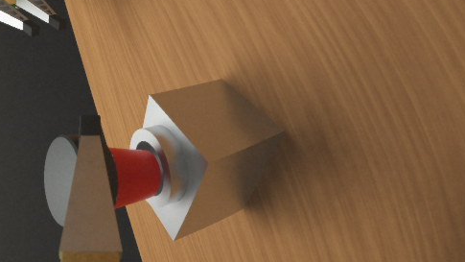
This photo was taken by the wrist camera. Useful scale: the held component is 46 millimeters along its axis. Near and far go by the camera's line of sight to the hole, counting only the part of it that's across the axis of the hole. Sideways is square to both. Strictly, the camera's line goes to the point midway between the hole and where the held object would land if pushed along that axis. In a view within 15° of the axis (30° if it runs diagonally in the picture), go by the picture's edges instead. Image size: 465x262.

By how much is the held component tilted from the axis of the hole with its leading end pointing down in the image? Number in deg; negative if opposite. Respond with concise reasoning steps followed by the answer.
Leading end at x=144, y=174
30 mm back along its center line: x=92, y=179
If it were straight, that would be at x=88, y=188
The difference has a component of 7.9 px up in the image
At about 2.06 px/mm, that's 7.9 / 2.06 = 3.8 mm
Its back end leans asin(3.8 / 30) = 7° that way, so its leading end points down in the image
Answer: 7
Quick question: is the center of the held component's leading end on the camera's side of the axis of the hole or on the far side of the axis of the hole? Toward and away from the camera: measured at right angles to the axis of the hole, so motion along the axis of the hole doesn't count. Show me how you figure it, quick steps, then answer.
Leading end at x=144, y=174, hole at x=148, y=168
Gap along the axis ≈ 5.6 mm
Pushed straight in, it lands at x=154, y=171
Its miss has a component of 5.1 px towards the camera
Scale that way ≈ 0.84 px/mm
Offset = 5.1 / 0.84 = 6.1 mm
Answer: Camera's side
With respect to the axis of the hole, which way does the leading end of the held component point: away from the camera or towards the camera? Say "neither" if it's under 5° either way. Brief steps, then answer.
If it were straight, the held component would be seen about 65° from end-on
It's seen about 53° from end-on
Its back end leans 65 - 53 = 12° towards the camera, so its leading end points away from the camera
Answer: Away
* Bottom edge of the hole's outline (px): x=155, y=196
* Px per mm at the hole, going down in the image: 1.8
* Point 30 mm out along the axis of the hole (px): x=95, y=182
